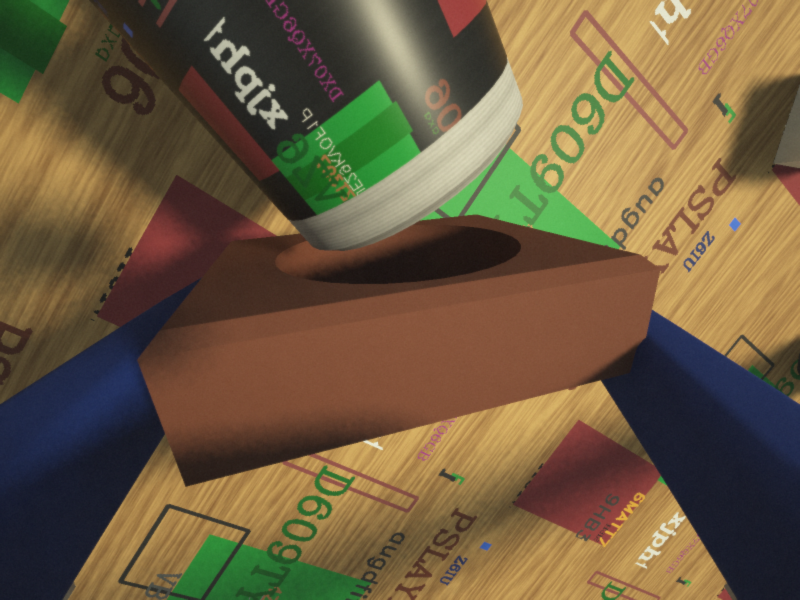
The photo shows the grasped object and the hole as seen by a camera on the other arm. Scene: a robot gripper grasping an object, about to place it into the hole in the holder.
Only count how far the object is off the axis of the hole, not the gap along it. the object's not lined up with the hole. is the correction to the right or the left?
to the left

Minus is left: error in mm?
3 mm

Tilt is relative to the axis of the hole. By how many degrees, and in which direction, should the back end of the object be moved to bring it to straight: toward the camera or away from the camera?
17°, away from the camera

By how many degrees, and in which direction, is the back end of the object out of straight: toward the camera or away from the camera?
17°, toward the camera

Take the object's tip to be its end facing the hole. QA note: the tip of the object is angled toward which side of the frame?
Right

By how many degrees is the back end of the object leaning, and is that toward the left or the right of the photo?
29°, toward the left.
